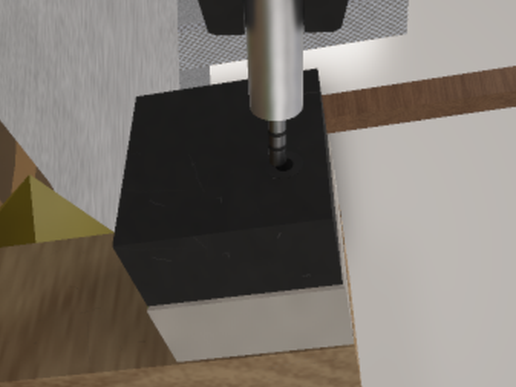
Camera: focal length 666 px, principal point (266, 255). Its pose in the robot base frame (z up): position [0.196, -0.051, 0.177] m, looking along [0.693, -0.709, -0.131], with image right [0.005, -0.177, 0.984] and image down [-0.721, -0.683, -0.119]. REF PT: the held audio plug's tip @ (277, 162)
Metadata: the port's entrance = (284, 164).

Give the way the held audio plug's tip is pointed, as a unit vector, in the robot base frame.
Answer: [-0.01, -0.99, -0.15]
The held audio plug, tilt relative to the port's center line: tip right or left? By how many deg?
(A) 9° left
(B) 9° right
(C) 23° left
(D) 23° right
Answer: A
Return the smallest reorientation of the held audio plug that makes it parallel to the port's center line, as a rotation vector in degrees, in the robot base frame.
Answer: [-8, -1, 7]
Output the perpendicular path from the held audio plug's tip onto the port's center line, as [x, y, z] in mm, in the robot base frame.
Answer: [-0.5, -0.1, 1.3]
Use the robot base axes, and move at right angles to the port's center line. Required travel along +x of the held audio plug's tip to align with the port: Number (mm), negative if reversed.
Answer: -0.5
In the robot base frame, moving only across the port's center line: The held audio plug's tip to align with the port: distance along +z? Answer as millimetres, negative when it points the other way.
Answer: 1.3
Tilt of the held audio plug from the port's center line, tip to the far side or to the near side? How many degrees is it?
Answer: Near side, 6°
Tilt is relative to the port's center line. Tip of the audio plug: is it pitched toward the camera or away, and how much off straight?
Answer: Toward, 6°
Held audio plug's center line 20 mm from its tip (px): (275, 78)
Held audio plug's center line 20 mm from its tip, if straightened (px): (260, 87)
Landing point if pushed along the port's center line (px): (278, 164)
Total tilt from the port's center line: 11°
